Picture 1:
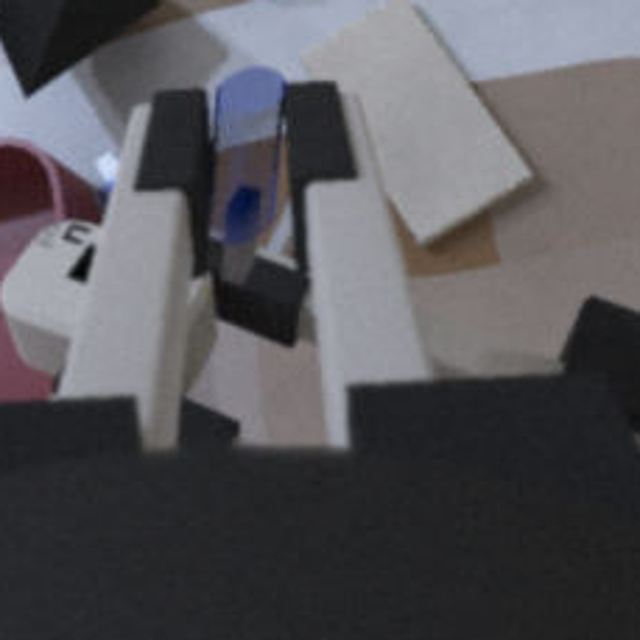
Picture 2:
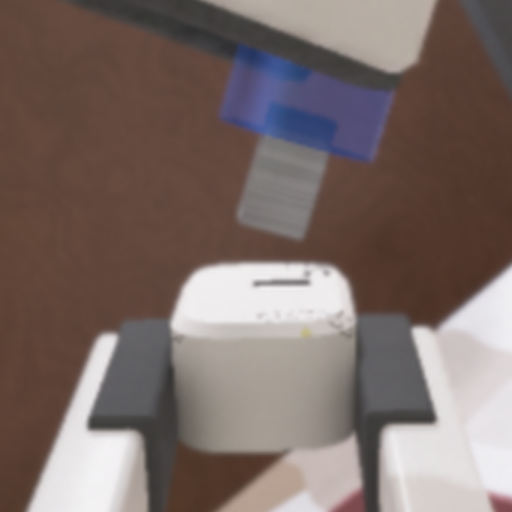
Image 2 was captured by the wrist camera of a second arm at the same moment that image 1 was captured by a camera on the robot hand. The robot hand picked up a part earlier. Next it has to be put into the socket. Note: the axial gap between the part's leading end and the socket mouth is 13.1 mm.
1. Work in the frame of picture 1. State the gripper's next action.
Swing the part's tail end 10° to the left and 15° nearer to the camera, pivoting on its tip. Twist it 8° clockwise, as seen from its tail end. Shift the part 23.7 mm to the left and 18.4 mm further from the camera. Then push it straight in.

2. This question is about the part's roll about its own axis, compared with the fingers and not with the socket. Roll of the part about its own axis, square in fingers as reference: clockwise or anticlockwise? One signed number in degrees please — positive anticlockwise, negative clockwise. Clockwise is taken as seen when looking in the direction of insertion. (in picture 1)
-17
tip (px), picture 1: (239, 270)
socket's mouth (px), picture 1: (88, 263)
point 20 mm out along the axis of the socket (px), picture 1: (68, 184)
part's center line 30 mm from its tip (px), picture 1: (251, 95)
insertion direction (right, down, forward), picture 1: [0.07, 0.75, 0.66]
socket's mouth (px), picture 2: (281, 282)
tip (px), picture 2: (269, 228)
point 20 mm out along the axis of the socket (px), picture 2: (278, 135)
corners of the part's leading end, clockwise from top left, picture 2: (236, 217), (298, 233), (302, 240), (239, 223)
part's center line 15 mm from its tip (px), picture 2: (309, 93)
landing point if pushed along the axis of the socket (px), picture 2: (272, 344)
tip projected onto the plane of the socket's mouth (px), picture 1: (244, 321)

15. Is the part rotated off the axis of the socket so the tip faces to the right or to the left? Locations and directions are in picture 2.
left
